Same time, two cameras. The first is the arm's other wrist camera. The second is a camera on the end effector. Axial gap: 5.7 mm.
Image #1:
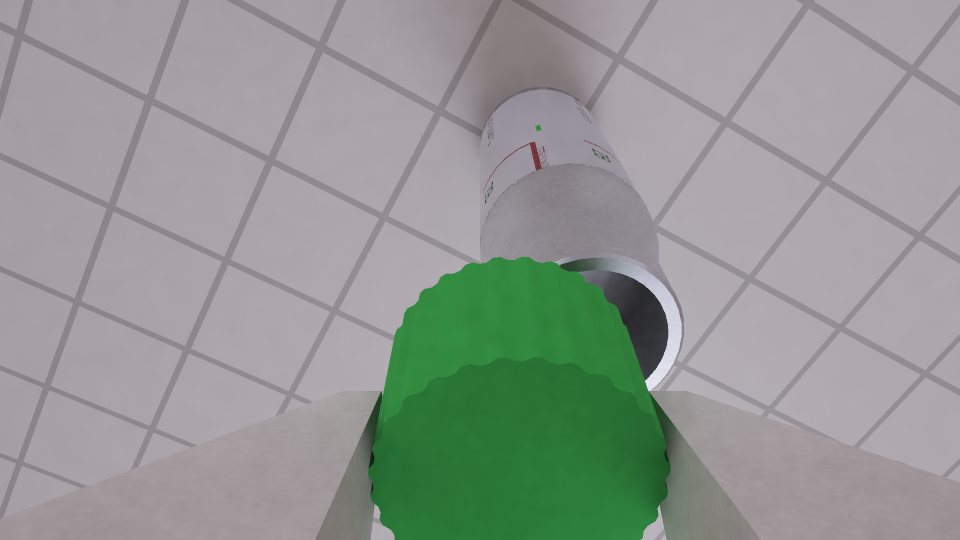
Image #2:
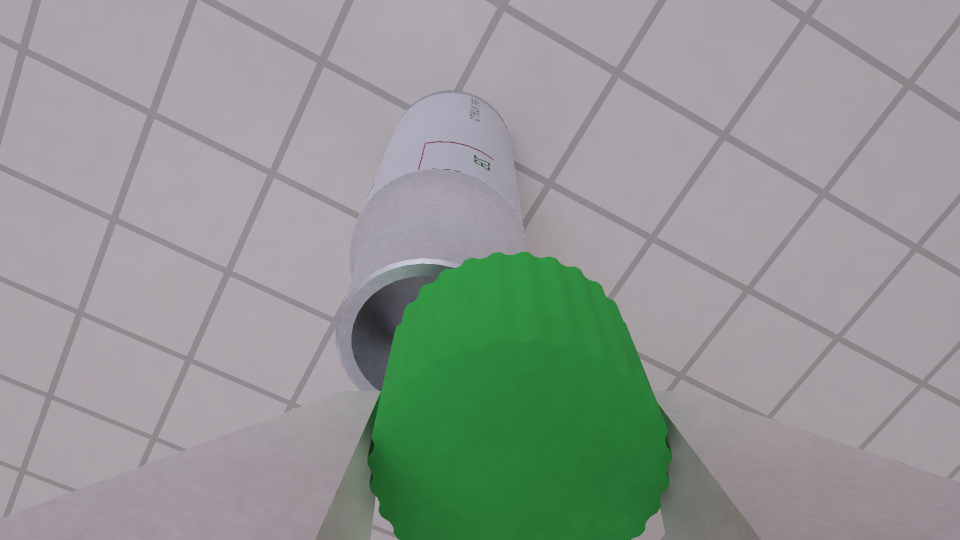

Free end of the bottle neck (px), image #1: [591, 339]
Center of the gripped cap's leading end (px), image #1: [511, 364]
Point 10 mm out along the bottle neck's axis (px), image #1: [602, 378]
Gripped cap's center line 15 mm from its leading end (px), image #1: [515, 436]
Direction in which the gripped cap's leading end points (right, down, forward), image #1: [0.00, -0.45, 0.90]
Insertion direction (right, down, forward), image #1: [0.00, -0.42, 0.91]
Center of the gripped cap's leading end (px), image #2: [510, 362]
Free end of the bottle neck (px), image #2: [427, 344]
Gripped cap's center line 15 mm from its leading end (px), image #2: [516, 428]
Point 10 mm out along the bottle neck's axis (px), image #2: [422, 384]
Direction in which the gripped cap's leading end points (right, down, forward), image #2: [0.00, -0.40, 0.92]
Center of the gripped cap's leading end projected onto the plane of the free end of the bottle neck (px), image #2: [509, 340]
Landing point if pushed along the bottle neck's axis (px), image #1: [509, 342]
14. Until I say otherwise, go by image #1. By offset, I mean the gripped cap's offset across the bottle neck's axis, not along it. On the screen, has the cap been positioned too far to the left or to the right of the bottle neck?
It has been positioned too far to the left.
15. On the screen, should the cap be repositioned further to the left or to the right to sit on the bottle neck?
It should be repositioned further to the right.
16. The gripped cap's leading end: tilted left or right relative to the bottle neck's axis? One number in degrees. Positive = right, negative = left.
0
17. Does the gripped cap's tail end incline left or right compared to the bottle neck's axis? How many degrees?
0°
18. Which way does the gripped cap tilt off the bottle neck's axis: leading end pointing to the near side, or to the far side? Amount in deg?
2° to the near side
